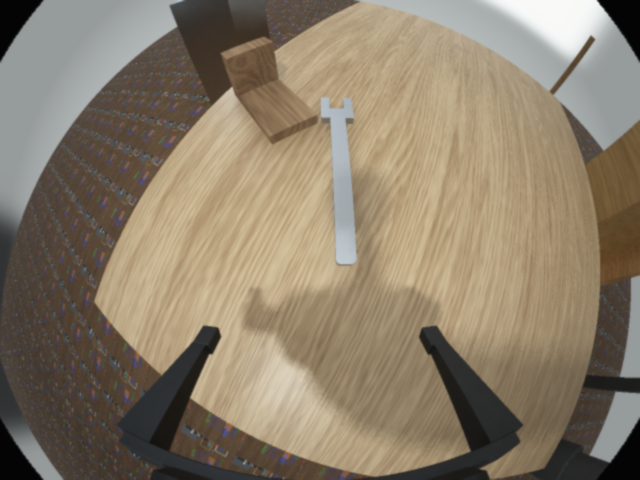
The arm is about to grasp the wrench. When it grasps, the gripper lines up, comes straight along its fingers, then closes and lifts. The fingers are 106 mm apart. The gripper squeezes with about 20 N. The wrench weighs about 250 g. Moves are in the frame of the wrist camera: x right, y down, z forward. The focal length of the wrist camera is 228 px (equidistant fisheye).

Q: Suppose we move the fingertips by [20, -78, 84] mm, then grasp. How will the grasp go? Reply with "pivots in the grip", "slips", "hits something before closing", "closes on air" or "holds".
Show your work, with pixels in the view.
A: Open fingertips: [281, 205] and [402, 206]
Their height above the table: 6 mm
Way in: clear.
The fingers overlap it by 5 mm from their tips.
Width at the pads: 15 mm
Once gripped, the pads press on it head-on.
Weight: about 250 g
Center of mass: [340, 156]
The pads can hold that.
Answer: holds

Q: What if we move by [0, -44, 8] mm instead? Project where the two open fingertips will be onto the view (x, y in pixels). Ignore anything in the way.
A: [221, 249] and [418, 249]

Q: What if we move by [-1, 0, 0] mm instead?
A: [218, 331] and [417, 332]

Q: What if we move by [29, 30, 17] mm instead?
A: [281, 368] and [441, 357]

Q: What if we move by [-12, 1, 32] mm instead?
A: [223, 314] and [383, 316]
